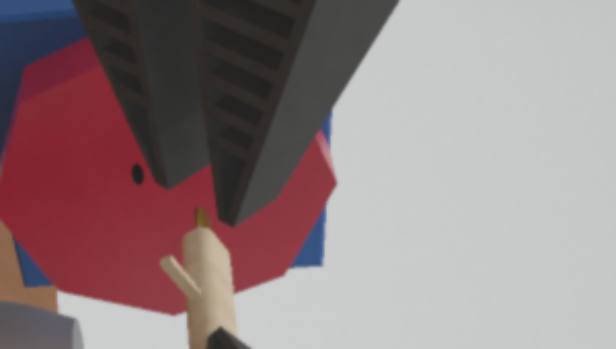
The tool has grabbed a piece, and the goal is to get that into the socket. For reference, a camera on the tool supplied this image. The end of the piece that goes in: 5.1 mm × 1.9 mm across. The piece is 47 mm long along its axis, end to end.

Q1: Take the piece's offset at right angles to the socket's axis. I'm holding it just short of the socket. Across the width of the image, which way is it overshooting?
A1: To the right.
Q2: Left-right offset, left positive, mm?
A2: -12.2 mm
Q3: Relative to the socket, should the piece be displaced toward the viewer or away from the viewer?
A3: Away from the viewer
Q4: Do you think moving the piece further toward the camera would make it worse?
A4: Yes
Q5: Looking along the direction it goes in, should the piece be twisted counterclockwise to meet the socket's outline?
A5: No.
